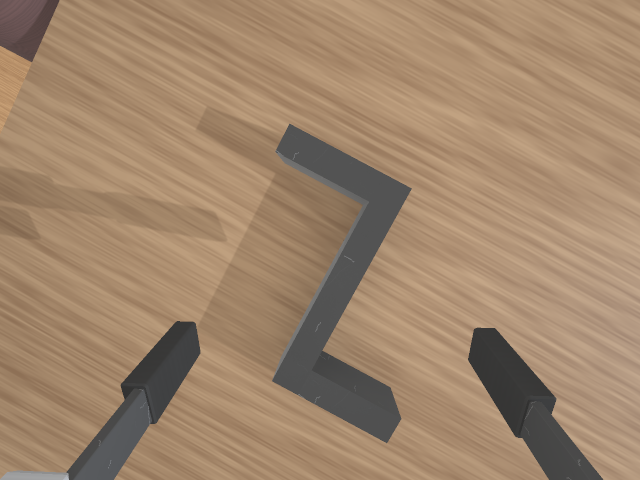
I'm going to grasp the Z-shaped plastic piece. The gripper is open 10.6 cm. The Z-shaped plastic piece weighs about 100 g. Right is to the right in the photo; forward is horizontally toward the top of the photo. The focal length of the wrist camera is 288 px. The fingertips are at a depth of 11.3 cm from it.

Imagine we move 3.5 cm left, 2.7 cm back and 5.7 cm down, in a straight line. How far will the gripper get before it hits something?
All the way

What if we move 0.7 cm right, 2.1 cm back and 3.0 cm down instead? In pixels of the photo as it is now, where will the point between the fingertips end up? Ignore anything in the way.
(345, 357)

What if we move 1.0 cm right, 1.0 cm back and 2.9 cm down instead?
(352, 336)

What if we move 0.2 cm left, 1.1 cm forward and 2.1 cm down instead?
(327, 298)

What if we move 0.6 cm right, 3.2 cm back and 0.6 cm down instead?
(344, 409)
